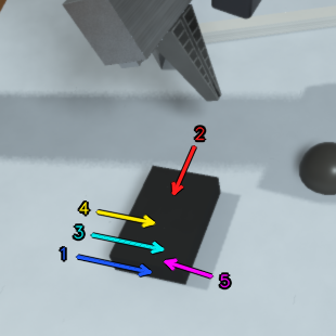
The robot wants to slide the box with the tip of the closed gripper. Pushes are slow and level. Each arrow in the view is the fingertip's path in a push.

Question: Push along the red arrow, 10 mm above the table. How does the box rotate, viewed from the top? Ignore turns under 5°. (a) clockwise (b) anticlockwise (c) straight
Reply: c
